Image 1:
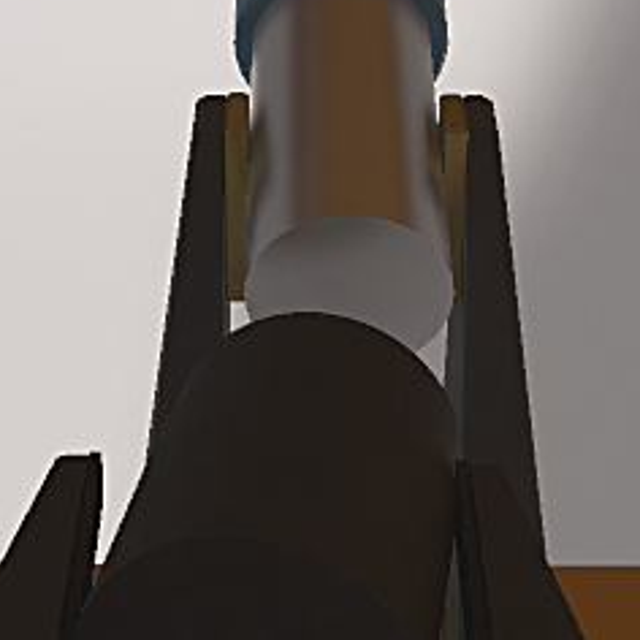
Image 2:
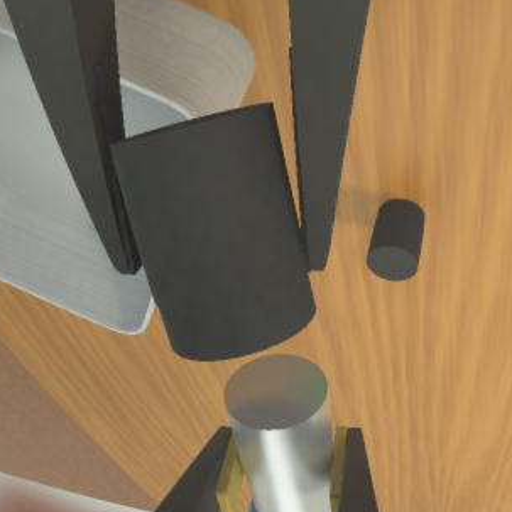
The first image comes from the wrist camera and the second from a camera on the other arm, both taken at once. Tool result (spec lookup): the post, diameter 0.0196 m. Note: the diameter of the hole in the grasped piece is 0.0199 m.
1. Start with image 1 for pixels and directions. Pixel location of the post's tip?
[349, 295]
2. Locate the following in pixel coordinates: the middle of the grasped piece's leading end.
[318, 441]
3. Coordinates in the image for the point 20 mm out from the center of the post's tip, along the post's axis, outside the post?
[354, 459]
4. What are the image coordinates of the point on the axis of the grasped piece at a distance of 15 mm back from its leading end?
[289, 540]
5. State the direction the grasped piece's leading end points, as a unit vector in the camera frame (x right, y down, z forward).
[0.16, -0.27, 0.95]
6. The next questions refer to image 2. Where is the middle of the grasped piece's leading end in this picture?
[243, 325]
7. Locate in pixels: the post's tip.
[275, 389]
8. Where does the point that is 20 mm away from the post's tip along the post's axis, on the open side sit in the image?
[259, 305]
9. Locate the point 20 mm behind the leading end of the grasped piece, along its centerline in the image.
[212, 210]
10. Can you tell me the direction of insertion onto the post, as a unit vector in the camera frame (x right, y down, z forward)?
[0.01, 0.78, 0.63]
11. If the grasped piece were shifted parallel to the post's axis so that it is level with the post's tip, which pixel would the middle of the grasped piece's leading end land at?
[258, 395]
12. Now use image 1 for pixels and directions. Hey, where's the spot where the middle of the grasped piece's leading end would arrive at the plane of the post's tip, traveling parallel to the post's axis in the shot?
[316, 306]
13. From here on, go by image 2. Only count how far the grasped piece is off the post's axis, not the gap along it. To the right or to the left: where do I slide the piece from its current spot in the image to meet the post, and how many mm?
To the right, 3 mm
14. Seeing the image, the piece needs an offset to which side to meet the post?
The right
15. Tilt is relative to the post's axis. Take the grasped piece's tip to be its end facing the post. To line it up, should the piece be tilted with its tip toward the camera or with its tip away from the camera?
Tilt it 18.1° with its tip away from the camera.
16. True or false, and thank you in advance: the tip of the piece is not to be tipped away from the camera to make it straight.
False
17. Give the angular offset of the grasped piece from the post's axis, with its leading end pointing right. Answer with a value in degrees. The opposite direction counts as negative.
+4.6
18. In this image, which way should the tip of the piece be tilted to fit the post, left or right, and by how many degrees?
Left, 4.6 degrees
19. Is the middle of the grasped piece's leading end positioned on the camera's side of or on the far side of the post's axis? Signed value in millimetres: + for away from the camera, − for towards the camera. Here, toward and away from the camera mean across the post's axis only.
0
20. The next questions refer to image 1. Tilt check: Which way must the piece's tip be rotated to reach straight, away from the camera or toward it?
The tip must be rotated 16.5° toward the camera.
